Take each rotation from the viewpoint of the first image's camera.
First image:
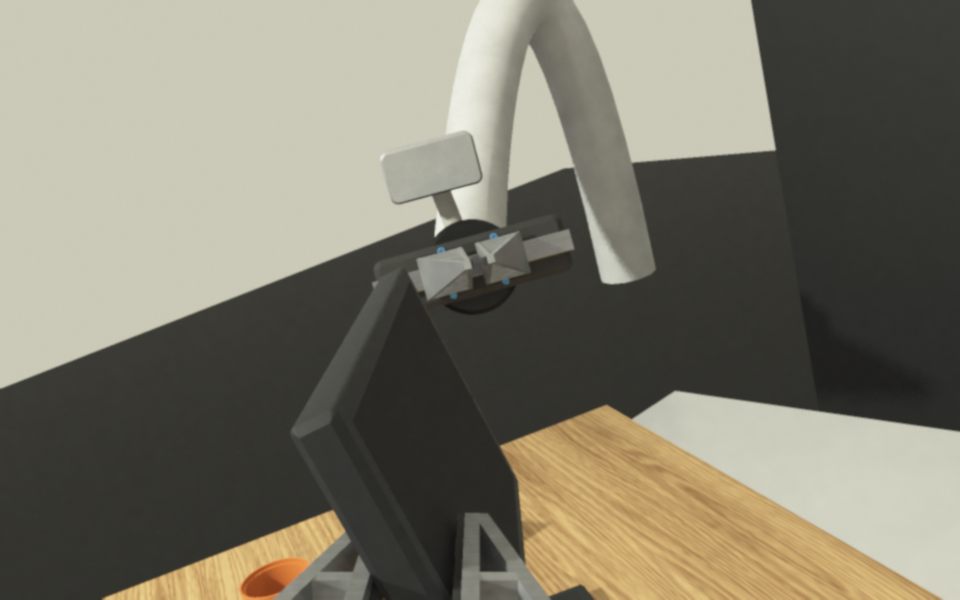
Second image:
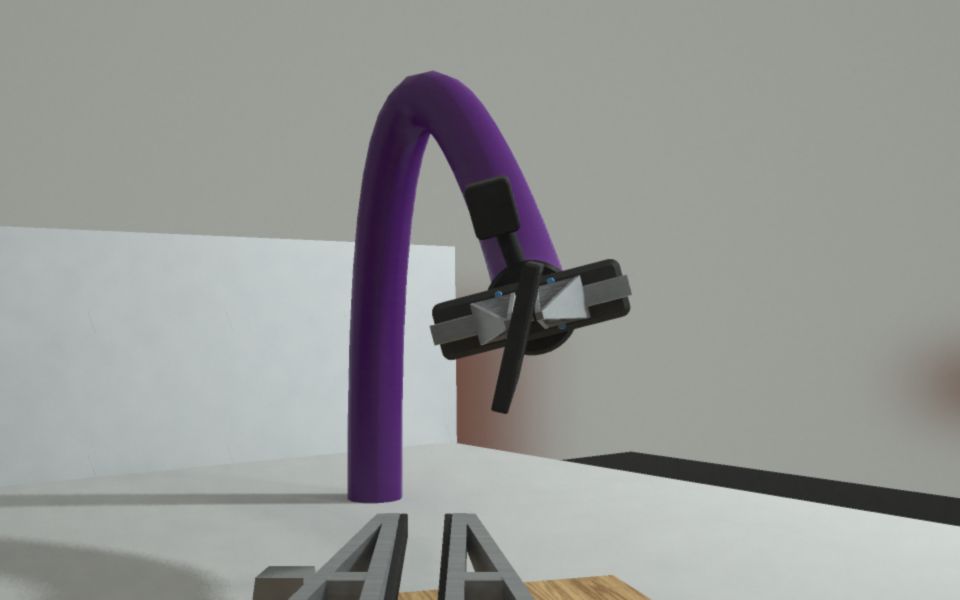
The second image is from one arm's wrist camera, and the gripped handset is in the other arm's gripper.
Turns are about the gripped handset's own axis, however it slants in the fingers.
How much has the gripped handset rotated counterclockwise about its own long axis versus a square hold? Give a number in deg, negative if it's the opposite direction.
+27
